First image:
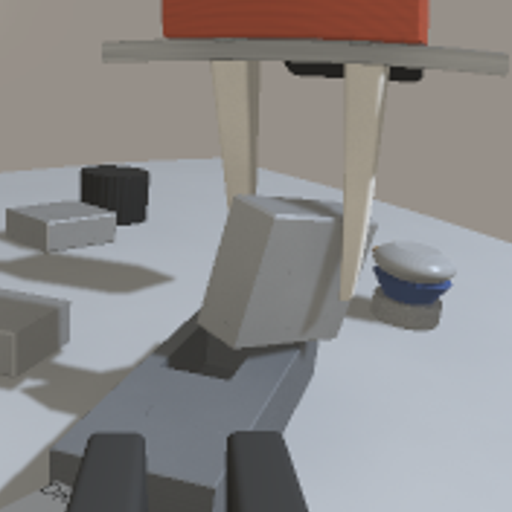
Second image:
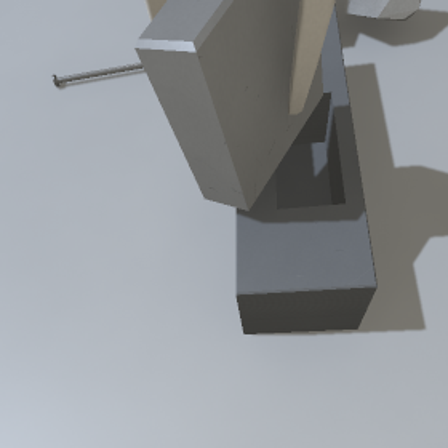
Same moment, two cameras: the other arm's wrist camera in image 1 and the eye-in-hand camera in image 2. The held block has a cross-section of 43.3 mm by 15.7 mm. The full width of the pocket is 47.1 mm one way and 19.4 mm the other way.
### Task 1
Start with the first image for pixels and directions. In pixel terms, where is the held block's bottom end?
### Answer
(269, 332)

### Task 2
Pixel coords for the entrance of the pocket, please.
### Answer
(219, 345)

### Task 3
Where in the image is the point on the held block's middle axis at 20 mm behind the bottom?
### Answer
(290, 269)

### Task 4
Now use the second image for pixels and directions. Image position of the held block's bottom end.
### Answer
(264, 149)

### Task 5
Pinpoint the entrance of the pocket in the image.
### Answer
(306, 147)

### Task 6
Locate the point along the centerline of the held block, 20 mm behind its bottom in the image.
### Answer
(247, 73)

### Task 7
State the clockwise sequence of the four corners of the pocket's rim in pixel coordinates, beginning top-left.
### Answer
(272, 98), (331, 92), (345, 203), (277, 209)

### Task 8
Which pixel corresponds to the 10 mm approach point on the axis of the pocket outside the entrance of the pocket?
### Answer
(308, 112)

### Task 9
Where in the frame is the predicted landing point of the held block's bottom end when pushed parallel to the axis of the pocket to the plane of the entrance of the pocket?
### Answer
(265, 164)

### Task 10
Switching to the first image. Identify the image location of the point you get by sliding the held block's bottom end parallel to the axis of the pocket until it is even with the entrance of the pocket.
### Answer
(267, 347)

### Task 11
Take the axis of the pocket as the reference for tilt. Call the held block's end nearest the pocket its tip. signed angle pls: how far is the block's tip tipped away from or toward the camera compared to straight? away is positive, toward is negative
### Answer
+2°

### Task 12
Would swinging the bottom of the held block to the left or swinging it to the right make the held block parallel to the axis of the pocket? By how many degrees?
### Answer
10 degrees right

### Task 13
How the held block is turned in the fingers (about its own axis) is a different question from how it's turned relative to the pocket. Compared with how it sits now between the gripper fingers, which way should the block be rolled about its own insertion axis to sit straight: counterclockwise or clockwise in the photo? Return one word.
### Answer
counterclockwise

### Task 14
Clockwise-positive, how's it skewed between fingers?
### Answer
+32°

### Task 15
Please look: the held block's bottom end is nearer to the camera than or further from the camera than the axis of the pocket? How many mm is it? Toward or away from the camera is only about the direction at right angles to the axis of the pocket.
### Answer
3 mm further

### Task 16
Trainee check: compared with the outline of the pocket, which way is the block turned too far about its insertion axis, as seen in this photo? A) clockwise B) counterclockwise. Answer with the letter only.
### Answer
A

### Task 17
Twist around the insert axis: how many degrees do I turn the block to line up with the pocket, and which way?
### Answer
32°, counterclockwise

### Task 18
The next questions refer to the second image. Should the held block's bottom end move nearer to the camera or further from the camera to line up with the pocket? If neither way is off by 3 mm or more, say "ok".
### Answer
Further

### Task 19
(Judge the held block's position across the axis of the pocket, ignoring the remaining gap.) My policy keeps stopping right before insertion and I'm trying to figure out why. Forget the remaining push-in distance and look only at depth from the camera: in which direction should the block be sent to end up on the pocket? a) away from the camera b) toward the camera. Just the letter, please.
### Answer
a
